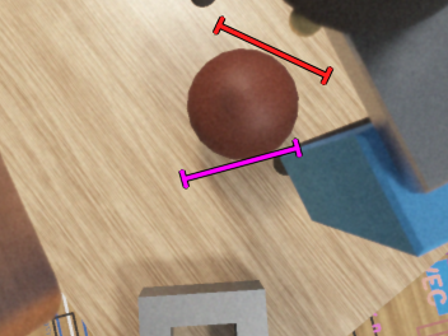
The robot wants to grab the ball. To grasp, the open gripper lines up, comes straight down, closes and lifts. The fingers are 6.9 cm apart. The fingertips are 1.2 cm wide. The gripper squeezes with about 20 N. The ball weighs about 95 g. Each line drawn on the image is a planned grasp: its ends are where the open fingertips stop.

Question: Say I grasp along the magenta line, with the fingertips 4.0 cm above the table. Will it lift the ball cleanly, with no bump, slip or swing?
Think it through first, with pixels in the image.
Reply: Open fingertips: (184, 179) and (297, 148)
Way in: clear.
The fingers overlap it by 1.2 cm from their tips.
They only catch its edge, so the first finger pushes it aside.
Answer: No.
